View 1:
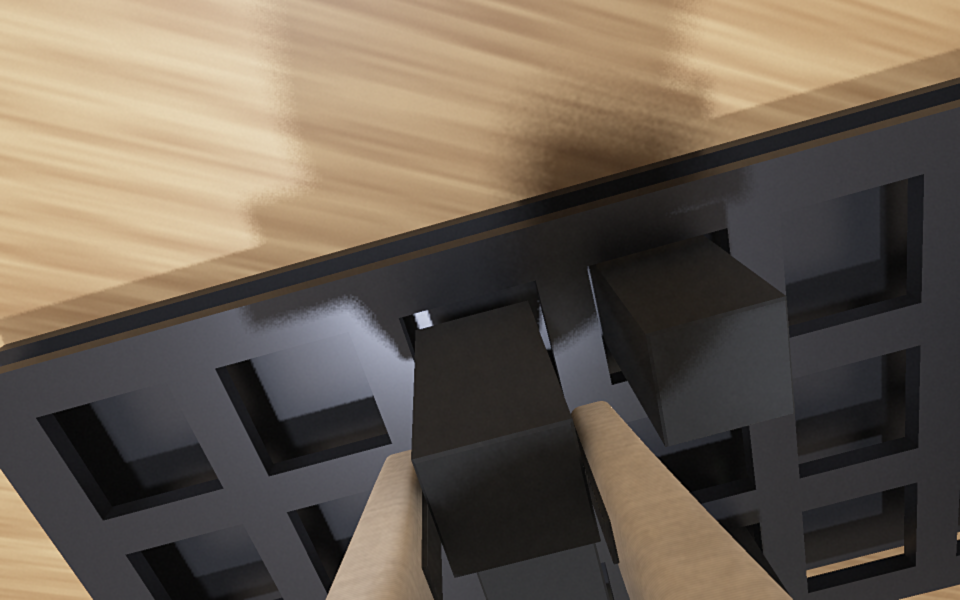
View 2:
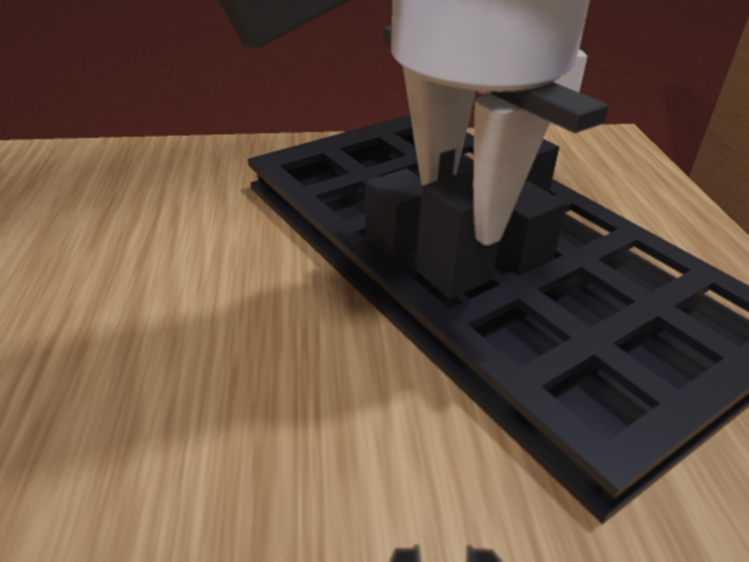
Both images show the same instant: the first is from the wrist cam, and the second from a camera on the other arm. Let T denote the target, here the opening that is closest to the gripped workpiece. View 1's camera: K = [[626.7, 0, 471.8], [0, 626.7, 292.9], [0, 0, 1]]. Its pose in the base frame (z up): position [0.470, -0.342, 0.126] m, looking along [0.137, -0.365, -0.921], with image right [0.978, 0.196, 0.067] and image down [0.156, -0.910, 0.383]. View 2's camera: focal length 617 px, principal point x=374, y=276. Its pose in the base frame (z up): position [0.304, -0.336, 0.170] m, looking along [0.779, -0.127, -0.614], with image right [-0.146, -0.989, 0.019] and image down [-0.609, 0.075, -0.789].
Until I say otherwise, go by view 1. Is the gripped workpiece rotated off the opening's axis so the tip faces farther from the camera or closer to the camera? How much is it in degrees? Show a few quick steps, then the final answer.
If it were straight, the gripped workpiece would be seen about 29° from end-on
It's seen about 29° from end-on
Its back end leans 29 - 29 = 0°
Final answer: 0°

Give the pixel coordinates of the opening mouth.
x=484, y=359

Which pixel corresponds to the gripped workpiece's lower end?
x=485, y=363

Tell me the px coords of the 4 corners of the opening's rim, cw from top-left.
x=398, y=318, x=535, y=280, x=564, y=397, x=438, y=431

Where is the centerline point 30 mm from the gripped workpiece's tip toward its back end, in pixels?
x=502, y=461

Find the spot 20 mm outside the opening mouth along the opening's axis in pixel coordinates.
x=495, y=417

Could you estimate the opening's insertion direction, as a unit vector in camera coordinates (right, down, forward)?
[-0.07, -0.38, 0.92]

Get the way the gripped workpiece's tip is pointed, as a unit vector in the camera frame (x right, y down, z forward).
[-0.07, -0.38, 0.92]

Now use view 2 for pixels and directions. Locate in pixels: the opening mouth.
x=453, y=278

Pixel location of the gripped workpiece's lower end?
x=453, y=275

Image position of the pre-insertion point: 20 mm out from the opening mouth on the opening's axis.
x=458, y=237

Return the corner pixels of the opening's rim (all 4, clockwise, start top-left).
x=406, y=273, x=456, y=251, x=500, y=284, x=449, y=309

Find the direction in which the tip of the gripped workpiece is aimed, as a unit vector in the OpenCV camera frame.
[-0.02, 0.79, 0.61]

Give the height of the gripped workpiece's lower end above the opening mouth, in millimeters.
1.6 mm

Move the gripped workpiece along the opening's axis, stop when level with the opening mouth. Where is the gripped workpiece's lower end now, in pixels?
x=453, y=278

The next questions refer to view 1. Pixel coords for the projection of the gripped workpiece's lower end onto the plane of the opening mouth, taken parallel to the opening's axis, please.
x=484, y=359

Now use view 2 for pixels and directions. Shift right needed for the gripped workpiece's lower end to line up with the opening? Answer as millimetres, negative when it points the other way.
0.0
